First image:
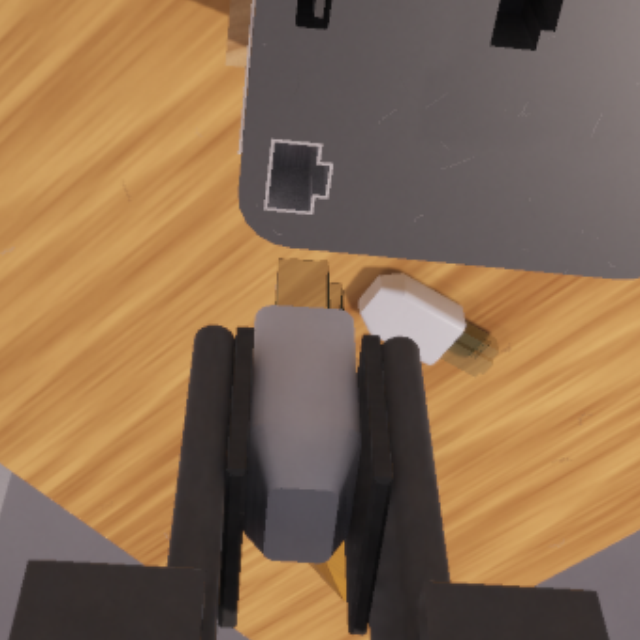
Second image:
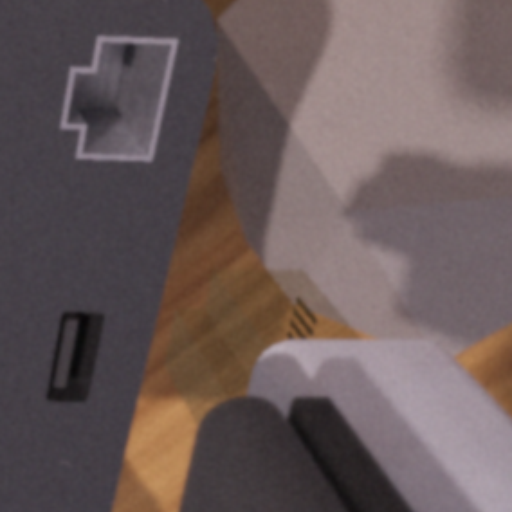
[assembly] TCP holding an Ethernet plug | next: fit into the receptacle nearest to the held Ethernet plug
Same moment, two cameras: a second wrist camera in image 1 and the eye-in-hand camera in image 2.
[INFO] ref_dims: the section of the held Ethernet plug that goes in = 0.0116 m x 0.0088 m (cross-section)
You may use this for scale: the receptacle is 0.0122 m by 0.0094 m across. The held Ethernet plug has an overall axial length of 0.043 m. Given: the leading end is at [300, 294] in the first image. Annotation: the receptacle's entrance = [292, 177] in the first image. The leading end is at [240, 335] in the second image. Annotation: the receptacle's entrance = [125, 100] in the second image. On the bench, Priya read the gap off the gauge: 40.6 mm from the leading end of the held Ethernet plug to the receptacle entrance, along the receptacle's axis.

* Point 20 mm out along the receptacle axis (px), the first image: [291, 242]
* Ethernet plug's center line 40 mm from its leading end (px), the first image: [300, 506]
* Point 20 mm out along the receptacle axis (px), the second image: [182, 174]
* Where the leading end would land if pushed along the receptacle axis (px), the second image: [110, 142]
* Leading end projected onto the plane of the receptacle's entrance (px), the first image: [300, 152]
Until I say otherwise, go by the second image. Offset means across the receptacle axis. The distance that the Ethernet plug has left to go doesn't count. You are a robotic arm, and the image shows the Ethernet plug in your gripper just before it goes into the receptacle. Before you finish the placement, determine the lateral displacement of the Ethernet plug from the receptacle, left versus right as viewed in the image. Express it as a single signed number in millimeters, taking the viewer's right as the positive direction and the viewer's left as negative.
-0.9 mm
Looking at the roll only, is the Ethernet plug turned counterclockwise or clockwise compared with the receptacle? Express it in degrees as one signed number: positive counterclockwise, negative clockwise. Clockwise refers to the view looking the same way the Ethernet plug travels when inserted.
2
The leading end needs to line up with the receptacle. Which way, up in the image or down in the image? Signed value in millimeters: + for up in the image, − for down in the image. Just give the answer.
4.6
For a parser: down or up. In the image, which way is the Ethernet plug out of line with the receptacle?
down
